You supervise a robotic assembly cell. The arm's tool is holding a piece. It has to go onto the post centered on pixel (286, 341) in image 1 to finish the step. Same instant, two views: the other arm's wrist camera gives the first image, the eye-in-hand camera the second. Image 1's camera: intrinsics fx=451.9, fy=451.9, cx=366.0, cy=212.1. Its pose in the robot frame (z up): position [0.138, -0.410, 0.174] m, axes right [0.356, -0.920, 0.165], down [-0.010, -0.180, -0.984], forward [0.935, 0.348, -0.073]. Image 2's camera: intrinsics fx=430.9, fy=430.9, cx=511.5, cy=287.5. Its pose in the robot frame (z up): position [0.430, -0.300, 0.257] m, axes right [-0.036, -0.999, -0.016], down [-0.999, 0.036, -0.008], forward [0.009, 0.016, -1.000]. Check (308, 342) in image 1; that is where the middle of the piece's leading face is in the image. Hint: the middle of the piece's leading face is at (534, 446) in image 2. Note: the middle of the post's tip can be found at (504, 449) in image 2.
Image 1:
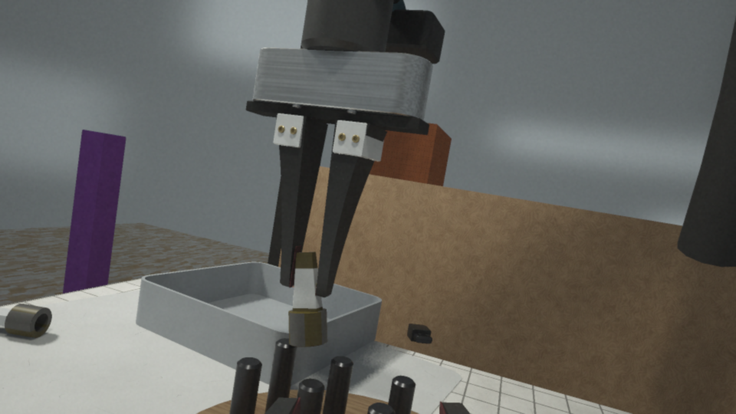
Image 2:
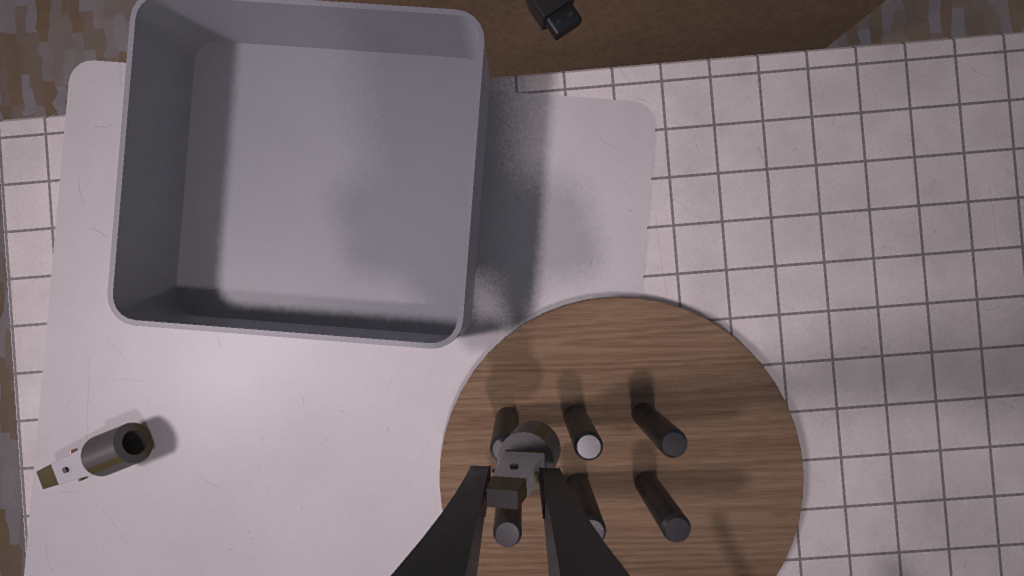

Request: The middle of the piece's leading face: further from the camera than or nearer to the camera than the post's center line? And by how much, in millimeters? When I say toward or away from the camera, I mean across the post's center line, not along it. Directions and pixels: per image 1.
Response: Nearer, 4 mm
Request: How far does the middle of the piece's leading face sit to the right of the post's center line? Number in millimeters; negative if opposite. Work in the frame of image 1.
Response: 12
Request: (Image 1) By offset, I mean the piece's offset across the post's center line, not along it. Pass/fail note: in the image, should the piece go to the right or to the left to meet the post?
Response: To the left
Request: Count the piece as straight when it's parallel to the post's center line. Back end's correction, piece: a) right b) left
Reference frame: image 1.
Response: a
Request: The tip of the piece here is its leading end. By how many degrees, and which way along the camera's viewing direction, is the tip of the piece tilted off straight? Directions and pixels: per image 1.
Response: 8.8° toward the camera
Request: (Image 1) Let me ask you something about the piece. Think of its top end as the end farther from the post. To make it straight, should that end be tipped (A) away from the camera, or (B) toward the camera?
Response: B
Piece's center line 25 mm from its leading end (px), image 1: (307, 298)
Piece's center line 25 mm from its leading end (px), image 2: (521, 468)
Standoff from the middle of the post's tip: 3 mm
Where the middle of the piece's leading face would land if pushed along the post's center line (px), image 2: (534, 444)
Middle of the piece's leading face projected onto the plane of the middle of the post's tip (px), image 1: (307, 347)
